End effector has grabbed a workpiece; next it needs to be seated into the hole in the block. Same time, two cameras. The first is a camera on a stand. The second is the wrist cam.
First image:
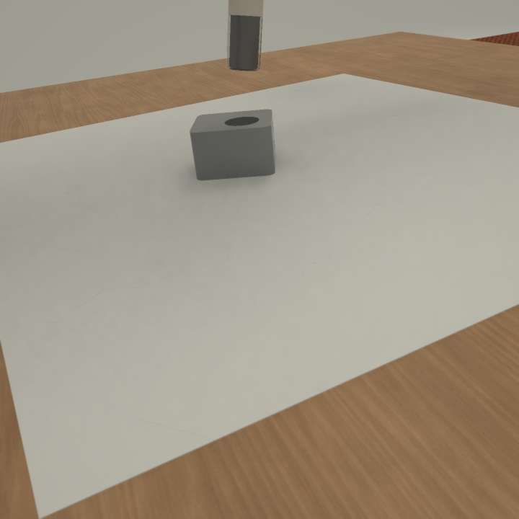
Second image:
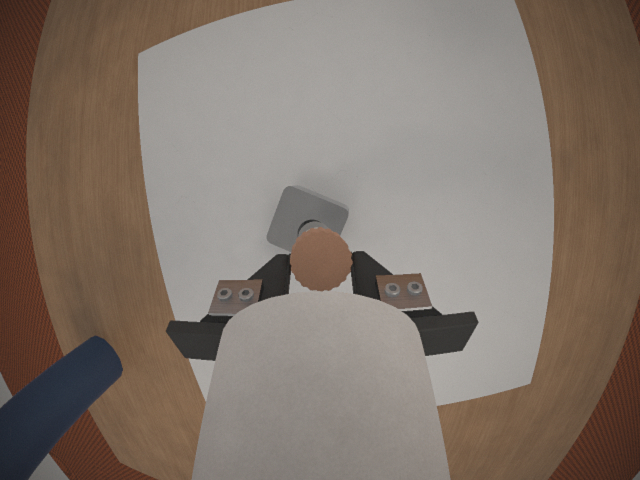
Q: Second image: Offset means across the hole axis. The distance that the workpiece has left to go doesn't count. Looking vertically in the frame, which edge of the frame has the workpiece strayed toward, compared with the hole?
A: The top edge
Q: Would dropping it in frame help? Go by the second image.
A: Yes
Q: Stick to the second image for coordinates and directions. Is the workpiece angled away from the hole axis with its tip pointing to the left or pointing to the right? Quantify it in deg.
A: left, 10°
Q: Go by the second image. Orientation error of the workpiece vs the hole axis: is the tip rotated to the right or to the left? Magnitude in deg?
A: left, 10°
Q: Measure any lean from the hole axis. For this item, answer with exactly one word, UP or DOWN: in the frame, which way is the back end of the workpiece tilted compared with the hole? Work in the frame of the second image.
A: UP
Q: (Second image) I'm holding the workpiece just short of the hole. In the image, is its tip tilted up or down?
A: Down
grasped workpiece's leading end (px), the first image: (243, 69)
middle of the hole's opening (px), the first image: (241, 121)
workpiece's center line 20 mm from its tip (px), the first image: (244, 35)
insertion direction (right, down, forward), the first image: [0.09, 0.88, 0.46]
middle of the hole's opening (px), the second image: (312, 234)
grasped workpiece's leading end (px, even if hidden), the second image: (314, 238)
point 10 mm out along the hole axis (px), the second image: (310, 237)
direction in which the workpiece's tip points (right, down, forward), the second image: [-0.06, -0.17, 0.98]
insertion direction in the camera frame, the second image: [0.11, -0.20, 0.97]
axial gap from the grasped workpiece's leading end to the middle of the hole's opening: 31 mm
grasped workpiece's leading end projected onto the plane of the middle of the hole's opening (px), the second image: (319, 229)
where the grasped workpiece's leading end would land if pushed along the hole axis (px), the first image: (248, 118)
